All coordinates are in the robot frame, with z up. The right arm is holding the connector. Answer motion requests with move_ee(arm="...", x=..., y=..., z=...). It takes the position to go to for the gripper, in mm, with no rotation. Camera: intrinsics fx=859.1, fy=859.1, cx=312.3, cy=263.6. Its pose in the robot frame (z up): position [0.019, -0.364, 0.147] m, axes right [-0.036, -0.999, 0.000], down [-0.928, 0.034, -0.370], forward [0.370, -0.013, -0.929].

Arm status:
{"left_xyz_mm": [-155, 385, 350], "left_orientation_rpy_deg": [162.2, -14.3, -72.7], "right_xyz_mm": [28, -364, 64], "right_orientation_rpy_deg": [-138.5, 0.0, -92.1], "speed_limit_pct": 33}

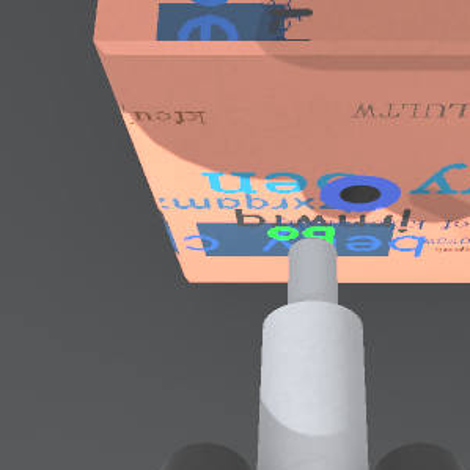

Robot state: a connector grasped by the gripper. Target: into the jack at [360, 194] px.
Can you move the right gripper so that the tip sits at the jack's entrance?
move_ee(arm="right", x=43, y=-371, z=47)
